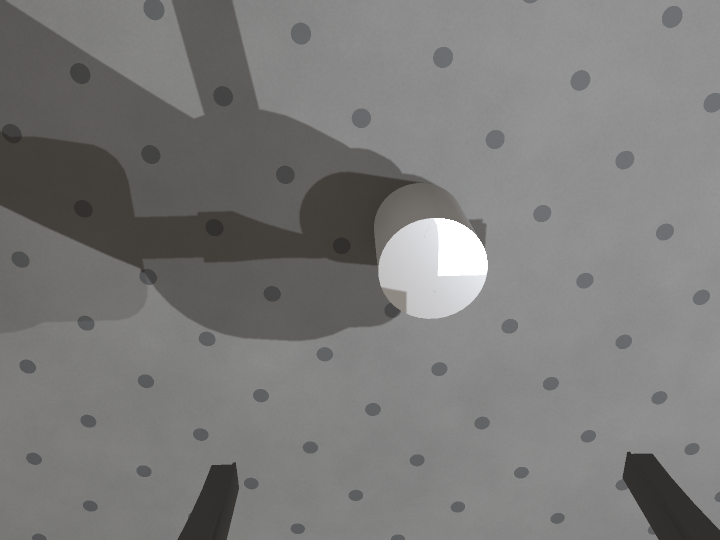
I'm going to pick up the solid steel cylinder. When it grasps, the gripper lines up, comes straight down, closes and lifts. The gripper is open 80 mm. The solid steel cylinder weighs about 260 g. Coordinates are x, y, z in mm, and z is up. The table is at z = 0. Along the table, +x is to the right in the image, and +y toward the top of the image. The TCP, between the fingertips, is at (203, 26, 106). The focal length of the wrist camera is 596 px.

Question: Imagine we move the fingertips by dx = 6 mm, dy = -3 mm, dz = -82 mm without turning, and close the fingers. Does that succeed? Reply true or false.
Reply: false

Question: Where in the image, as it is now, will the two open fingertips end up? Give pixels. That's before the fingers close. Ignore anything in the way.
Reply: (298, 310) and (537, 303)
